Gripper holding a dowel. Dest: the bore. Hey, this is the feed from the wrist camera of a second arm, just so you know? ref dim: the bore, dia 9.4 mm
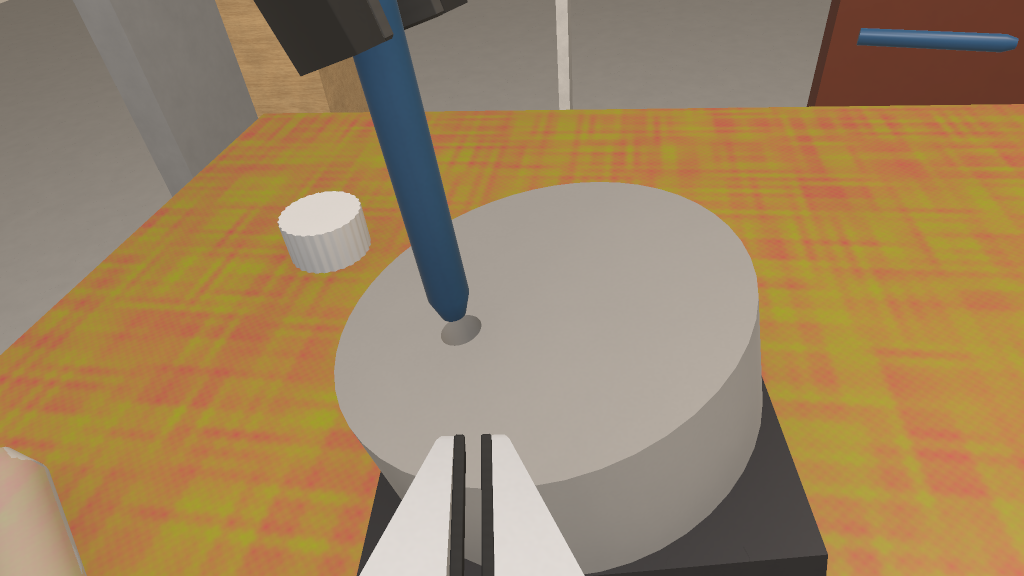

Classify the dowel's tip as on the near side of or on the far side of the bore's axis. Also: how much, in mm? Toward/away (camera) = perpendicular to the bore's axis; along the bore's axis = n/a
0.7 mm to the near side

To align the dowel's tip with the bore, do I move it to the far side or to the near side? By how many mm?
0.7 mm to the far side
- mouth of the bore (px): [461, 330]
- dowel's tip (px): [453, 313]
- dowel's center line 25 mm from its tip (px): [425, 213]
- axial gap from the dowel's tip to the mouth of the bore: 5.6 mm
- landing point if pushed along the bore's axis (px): [462, 331]
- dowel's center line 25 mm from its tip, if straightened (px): [409, 217]
